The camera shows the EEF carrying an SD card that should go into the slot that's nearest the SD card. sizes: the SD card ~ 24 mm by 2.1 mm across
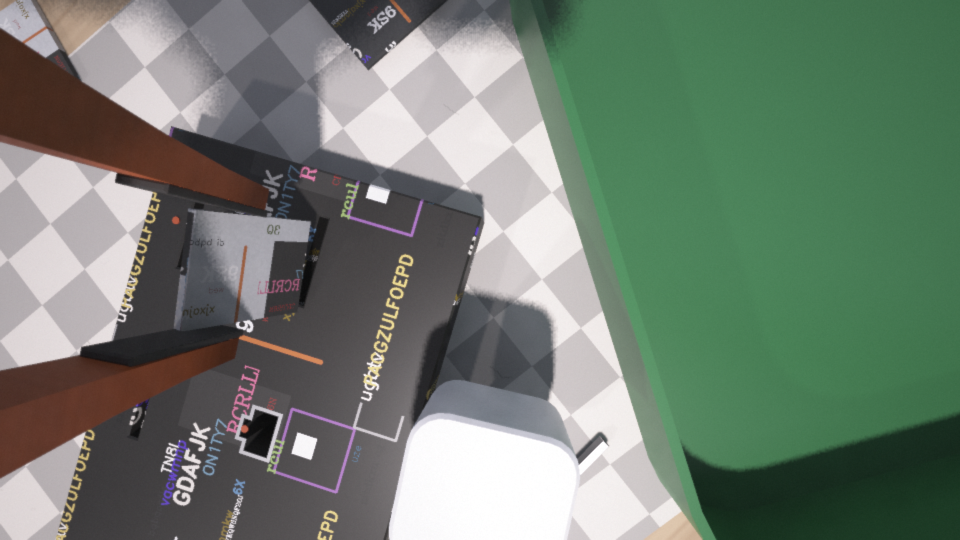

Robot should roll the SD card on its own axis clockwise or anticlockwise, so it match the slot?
clockwise
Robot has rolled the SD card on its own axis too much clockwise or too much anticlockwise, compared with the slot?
anticlockwise
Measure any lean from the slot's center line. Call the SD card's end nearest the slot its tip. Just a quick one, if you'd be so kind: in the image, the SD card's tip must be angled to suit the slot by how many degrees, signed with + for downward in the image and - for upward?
+2°
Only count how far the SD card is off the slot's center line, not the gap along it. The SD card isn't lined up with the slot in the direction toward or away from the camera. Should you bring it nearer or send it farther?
Nearer
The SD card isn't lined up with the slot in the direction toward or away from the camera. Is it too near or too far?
Too far
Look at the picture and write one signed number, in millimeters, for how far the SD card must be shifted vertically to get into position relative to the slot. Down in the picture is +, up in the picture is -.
-1.5 mm
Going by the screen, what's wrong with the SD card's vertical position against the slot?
It's low
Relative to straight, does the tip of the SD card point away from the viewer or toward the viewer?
toward
